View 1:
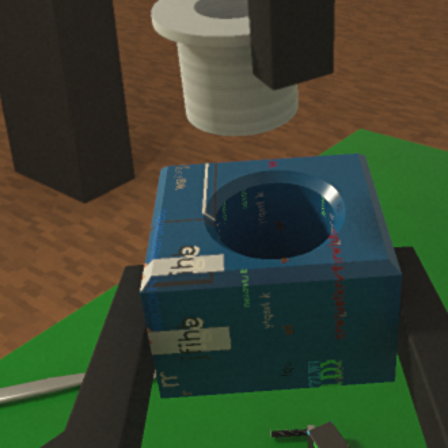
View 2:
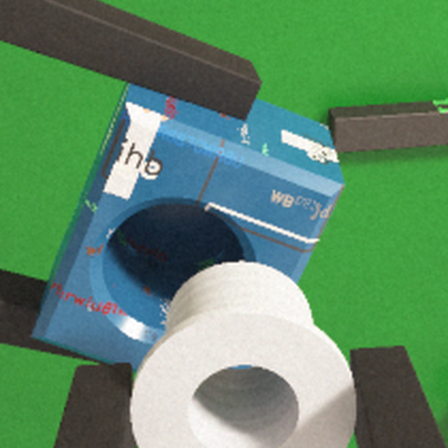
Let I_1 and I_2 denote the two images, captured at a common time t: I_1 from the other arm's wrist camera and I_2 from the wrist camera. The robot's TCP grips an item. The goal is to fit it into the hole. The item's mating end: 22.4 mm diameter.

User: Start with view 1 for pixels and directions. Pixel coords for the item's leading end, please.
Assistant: (242, 106)
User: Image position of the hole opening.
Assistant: (274, 210)
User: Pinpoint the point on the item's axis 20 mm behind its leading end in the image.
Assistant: (234, 12)
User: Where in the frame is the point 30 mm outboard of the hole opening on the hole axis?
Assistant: (266, 78)
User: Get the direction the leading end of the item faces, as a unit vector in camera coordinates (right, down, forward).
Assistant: [0.05, 0.87, 0.48]
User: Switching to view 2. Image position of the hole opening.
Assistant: (173, 274)
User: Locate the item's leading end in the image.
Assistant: (238, 327)
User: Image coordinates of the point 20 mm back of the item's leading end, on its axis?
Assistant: (243, 404)
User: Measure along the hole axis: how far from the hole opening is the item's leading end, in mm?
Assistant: 19.2 mm
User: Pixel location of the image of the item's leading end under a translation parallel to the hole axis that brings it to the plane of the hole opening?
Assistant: (236, 268)
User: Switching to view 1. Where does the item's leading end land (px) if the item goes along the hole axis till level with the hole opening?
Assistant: (248, 184)
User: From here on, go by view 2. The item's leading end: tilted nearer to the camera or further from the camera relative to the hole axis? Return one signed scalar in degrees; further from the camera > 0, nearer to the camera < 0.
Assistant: 0
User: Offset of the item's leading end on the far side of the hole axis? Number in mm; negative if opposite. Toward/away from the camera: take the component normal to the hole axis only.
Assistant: -1.3
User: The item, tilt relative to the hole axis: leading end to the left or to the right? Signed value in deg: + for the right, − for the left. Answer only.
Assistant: -1
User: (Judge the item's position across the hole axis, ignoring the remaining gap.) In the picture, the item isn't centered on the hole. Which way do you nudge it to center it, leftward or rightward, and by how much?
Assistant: Leftward, 10.6 mm
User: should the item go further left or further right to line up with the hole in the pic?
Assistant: further left
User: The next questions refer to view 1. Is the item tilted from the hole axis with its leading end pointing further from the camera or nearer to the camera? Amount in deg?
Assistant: nearer, 1°
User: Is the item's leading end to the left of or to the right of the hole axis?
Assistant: left
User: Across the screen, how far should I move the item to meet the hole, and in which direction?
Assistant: 5.0 mm to the right
